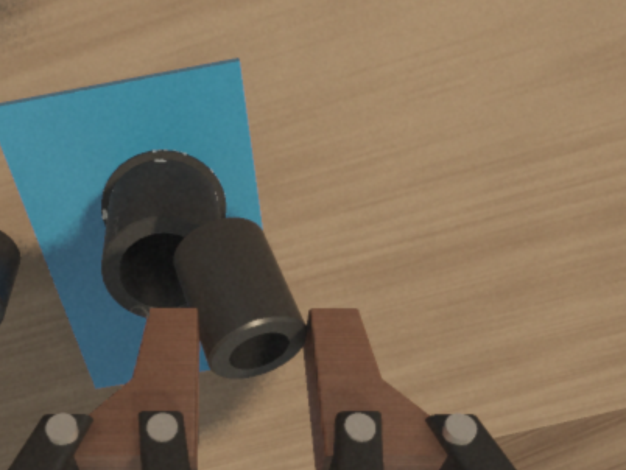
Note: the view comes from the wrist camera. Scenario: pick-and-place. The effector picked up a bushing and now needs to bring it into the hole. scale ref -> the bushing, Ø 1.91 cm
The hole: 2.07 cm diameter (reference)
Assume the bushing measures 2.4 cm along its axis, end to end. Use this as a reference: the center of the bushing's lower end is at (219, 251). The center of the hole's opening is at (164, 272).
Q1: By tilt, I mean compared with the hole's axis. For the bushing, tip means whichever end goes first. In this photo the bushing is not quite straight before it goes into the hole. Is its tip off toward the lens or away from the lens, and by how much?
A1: Toward the lens, 17°
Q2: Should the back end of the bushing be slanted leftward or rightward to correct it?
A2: It should be slanted leftward.
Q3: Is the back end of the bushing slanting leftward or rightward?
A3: It slants rightward.
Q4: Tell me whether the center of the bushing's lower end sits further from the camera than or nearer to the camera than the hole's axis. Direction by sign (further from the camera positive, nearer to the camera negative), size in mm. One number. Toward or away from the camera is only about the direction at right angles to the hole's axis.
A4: -13.6
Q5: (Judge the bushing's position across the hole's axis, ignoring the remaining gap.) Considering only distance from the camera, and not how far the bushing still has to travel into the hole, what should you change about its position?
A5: Move it farther from the camera
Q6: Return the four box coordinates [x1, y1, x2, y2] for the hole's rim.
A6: [119, 233, 209, 308]
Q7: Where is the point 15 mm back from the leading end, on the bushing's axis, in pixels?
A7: (243, 310)
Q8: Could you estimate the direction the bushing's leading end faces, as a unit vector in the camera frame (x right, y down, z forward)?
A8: [-0.29, -0.80, 0.53]
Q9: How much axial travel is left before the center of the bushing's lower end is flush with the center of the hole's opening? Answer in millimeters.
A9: 14.0 mm
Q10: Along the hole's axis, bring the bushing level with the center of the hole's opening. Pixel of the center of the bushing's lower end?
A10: (215, 216)
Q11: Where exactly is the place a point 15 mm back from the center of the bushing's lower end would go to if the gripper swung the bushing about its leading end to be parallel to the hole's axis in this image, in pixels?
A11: (225, 296)
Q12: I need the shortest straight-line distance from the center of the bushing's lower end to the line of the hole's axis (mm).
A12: 18.1
